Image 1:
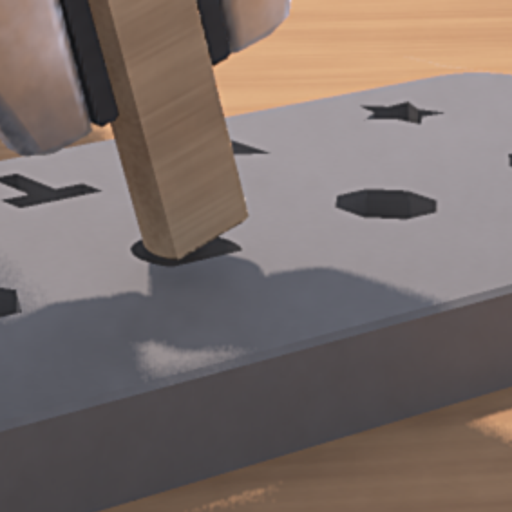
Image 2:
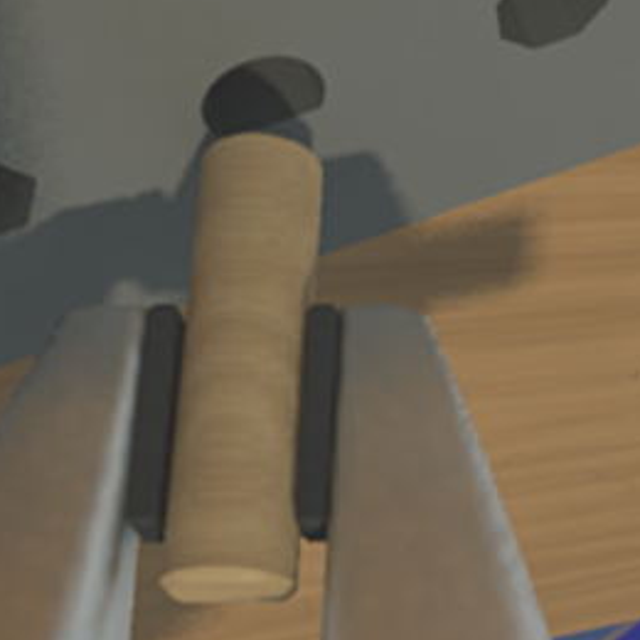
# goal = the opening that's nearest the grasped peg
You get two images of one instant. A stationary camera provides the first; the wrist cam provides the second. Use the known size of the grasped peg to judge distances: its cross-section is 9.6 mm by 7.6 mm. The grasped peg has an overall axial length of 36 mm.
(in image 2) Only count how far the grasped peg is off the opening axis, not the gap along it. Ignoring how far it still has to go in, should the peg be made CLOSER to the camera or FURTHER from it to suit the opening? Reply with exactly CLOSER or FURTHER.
CLOSER
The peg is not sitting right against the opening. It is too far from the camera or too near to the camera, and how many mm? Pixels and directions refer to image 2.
Too far from the camera, by 3.6 mm.
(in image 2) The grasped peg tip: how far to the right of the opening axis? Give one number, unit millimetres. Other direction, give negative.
-1.6
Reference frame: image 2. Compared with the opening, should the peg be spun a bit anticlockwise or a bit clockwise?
anticlockwise
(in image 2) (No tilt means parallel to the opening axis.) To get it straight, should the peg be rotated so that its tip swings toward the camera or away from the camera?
Away from the camera
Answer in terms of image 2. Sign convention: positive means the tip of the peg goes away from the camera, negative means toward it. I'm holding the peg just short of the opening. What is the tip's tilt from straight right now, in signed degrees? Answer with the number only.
-2
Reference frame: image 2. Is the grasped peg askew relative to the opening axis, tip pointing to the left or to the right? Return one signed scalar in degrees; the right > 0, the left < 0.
19
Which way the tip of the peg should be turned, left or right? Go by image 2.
It should be turned to the left.
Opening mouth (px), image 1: (186, 250)
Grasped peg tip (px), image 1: (197, 233)
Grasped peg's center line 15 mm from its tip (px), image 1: (158, 85)
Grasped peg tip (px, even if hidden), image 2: (263, 161)
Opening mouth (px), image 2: (264, 101)
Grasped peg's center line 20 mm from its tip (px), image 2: (245, 386)
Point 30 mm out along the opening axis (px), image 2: (373, 421)
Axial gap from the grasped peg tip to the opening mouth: 2.8 mm
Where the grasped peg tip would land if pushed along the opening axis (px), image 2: (254, 135)
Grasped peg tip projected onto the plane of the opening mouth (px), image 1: (196, 263)
